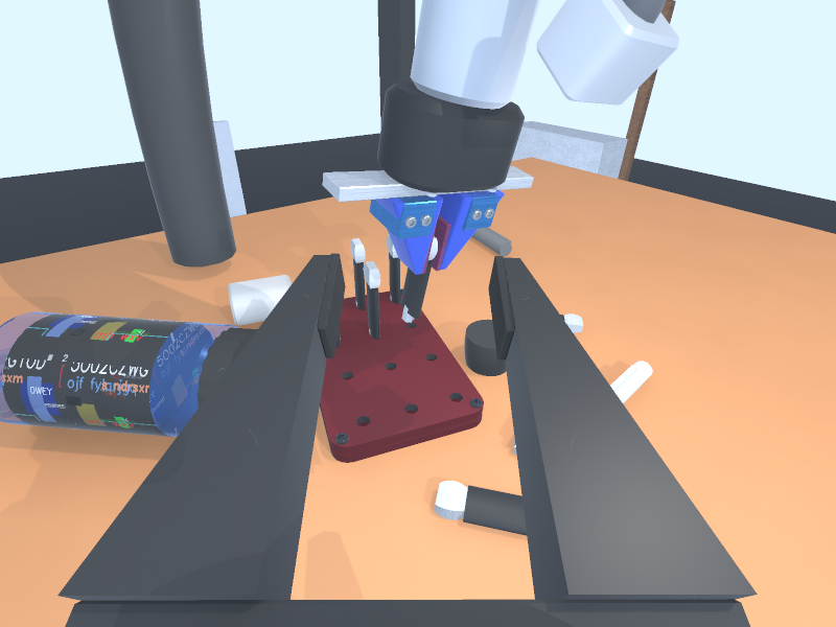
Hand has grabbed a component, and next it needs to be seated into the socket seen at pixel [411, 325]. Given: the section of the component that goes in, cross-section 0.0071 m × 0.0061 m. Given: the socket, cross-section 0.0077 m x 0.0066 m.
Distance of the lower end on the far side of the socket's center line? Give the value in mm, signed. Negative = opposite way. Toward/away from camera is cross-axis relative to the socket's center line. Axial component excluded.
-32.3
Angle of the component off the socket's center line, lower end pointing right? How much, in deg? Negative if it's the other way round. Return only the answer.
-10
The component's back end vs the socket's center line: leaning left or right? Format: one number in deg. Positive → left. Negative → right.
-10
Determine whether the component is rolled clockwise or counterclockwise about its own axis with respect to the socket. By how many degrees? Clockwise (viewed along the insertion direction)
Unclear from this view: probably between 1 degree clockwise and 38 degrees counterclockwise. I'd look again from closer, or from another side.
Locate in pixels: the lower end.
x=407, y=319
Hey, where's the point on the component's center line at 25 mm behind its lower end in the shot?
x=415, y=283
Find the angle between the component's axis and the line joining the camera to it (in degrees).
53 degrees
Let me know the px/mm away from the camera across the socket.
0.8
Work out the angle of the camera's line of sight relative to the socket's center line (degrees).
56 degrees
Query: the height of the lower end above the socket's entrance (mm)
26.1 mm
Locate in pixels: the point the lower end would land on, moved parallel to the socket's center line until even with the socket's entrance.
x=407, y=355
